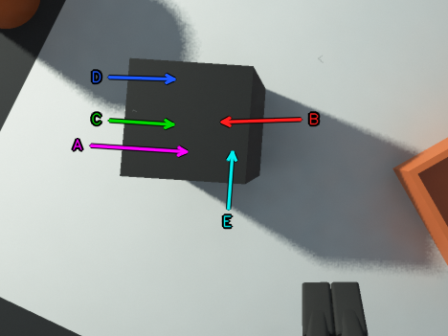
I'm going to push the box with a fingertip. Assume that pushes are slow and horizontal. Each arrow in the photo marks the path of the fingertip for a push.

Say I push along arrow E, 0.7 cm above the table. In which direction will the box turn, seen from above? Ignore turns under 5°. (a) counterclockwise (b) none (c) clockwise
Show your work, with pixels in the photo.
The push goes from (228, 208) to (232, 152).
In the photo, it goes mostly up.
The center of mass is at (204, 125). Projected to the push's height, it's at (214, 128).
The push's line passes right of the center of mass.
Pushing up, right of the center of mass, turns it counterclockwise.
Answer: a
